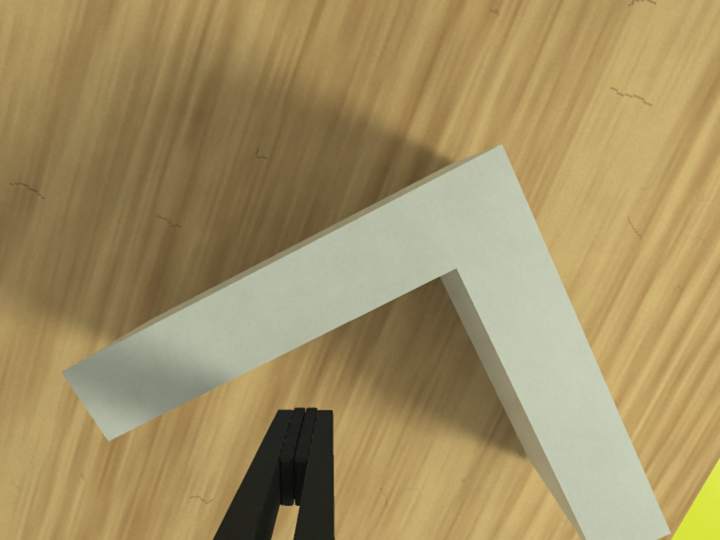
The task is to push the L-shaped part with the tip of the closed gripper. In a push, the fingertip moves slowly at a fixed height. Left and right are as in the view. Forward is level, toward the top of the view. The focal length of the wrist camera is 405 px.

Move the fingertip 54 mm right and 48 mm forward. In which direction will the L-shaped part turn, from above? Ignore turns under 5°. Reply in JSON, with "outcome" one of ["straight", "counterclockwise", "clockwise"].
{"outcome": "straight"}

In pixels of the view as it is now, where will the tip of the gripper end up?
(586, 190)

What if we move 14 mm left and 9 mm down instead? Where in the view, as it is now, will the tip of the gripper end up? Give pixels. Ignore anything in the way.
(251, 406)
